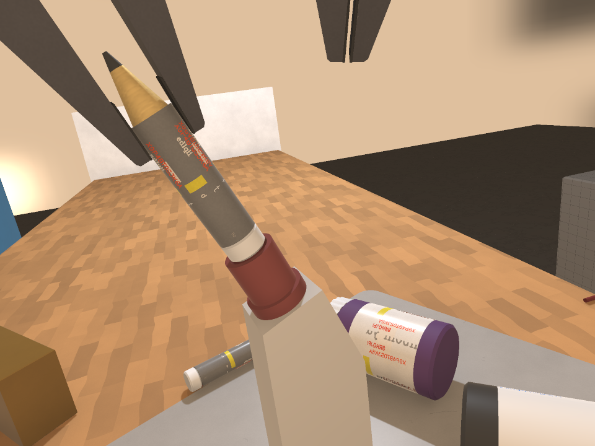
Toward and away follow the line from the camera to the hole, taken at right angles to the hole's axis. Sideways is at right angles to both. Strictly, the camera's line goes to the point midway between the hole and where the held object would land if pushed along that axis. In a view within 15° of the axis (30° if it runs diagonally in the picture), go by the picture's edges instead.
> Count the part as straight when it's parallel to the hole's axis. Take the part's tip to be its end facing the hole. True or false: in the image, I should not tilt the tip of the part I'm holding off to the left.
False
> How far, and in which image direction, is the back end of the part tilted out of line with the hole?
2° to the left
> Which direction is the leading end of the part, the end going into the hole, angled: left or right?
right
